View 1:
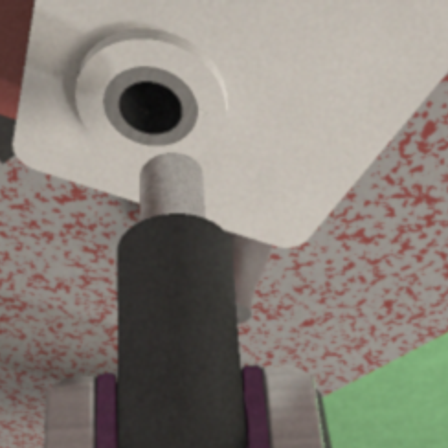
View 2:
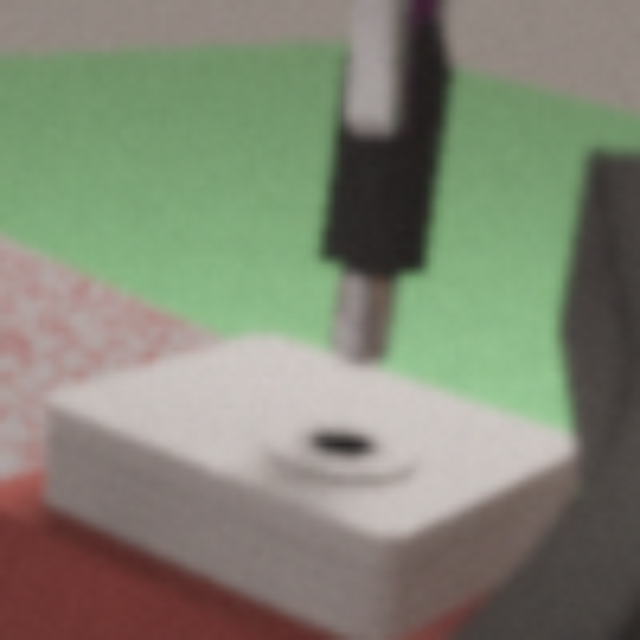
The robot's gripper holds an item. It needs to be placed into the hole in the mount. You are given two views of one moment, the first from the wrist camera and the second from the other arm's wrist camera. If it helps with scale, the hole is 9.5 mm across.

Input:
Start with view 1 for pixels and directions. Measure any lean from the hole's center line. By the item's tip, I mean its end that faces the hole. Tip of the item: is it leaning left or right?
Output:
Left.
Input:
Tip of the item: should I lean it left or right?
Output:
Right.
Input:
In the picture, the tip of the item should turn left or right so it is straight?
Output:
right
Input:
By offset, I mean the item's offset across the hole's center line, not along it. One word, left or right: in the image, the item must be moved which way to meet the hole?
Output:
left
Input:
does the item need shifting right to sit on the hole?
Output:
no
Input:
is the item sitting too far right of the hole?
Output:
yes
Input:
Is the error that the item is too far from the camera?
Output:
No
